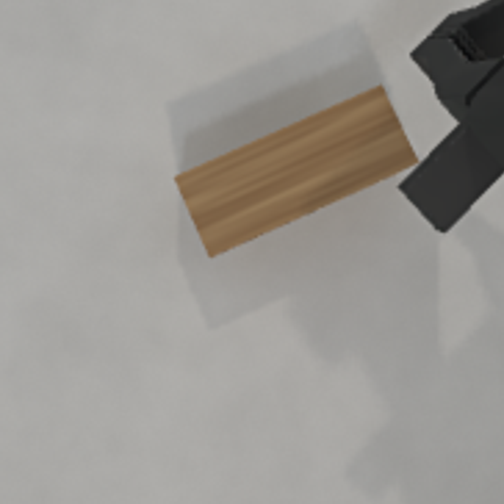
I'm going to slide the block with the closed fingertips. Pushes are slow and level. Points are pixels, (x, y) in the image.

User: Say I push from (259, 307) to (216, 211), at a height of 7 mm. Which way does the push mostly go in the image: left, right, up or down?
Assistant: up

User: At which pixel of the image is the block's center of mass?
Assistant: (291, 175)

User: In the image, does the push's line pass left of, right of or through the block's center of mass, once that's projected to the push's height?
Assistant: Left of it

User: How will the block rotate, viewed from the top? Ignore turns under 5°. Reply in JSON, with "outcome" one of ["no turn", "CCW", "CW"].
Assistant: {"outcome": "CW"}
